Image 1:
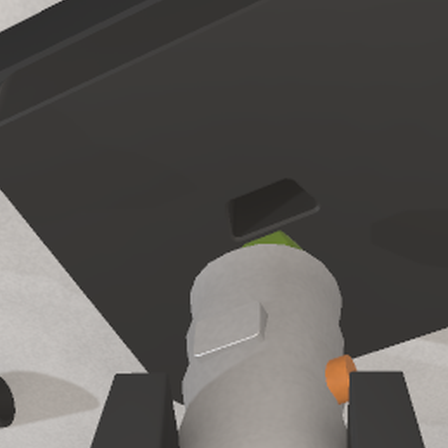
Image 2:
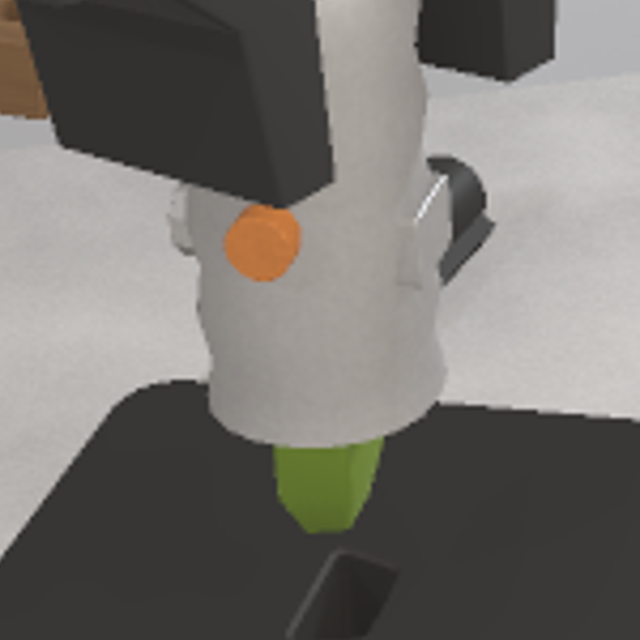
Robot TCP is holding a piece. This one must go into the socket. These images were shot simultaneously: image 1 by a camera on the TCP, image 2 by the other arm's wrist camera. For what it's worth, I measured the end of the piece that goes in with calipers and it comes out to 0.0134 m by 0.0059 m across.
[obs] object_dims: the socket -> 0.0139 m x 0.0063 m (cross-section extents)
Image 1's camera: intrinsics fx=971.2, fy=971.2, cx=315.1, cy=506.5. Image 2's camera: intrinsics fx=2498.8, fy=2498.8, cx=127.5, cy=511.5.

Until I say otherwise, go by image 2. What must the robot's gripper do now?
It's lined up and straight, so guide it straight in.
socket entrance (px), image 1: (267, 208)
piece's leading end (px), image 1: (267, 247)
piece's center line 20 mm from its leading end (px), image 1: (265, 345)
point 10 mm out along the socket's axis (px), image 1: (266, 251)
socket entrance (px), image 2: (348, 596)
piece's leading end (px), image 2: (339, 508)
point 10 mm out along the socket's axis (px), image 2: (338, 500)
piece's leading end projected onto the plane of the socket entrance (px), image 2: (348, 597)
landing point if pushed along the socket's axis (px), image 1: (267, 207)
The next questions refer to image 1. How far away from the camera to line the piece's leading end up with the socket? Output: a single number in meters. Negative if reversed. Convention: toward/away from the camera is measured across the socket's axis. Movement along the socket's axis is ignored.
0.0002
